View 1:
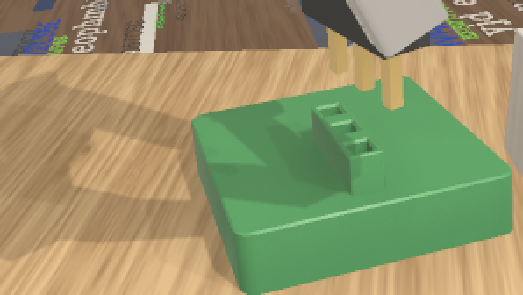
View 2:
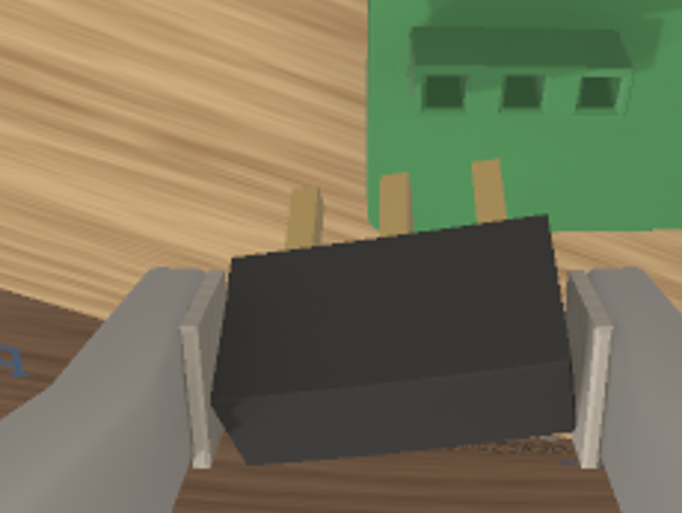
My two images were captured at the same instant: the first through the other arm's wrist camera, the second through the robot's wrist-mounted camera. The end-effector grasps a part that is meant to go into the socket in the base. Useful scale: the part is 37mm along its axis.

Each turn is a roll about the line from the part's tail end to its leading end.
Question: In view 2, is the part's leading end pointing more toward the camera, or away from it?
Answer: away
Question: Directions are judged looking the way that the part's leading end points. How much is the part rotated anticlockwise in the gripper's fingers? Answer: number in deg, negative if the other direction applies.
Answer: 11
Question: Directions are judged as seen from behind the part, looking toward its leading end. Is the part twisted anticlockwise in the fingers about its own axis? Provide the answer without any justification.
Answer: yes
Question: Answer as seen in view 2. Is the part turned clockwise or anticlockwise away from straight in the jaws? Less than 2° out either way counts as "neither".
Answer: anticlockwise
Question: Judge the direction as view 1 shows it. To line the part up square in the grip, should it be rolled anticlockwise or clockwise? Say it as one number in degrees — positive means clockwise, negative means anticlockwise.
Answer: 11
